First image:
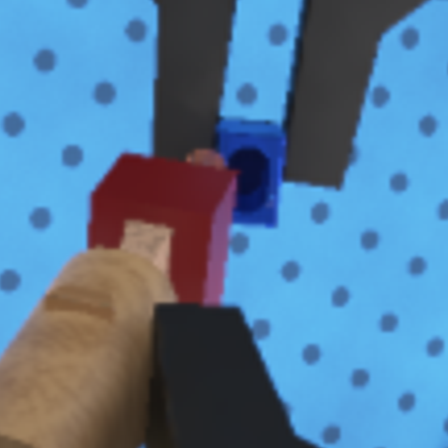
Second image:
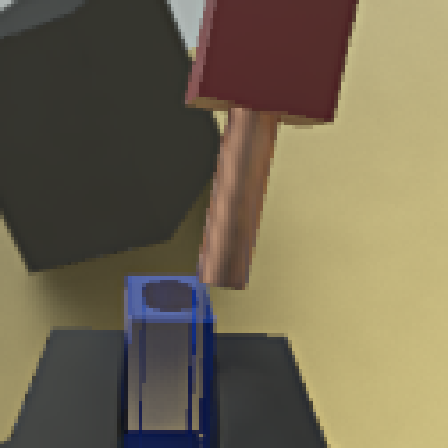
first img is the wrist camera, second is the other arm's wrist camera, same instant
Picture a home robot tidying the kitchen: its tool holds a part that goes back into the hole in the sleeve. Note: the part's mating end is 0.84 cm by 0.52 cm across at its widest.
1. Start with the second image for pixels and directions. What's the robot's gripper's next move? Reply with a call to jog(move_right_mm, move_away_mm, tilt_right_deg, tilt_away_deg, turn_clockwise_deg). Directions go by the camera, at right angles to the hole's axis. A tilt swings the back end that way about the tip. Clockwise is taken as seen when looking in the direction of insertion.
jog(-5.4, -0.6, -9, -17, -2)

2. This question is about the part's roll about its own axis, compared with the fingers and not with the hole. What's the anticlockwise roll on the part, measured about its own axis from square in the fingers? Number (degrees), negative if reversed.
-1
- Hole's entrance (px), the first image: (247, 180)
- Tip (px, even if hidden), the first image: (205, 178)
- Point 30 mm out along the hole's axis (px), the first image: (252, 214)
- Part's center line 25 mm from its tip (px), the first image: (158, 258)
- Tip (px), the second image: (220, 283)
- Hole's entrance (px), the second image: (169, 295)
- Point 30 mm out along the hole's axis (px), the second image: (178, 6)
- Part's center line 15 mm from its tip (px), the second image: (248, 142)
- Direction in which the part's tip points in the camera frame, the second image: [-0.19, 0.98, 0.08]
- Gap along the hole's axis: 1 mm
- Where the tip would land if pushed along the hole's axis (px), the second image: (220, 295)
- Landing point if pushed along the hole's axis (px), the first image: (205, 176)
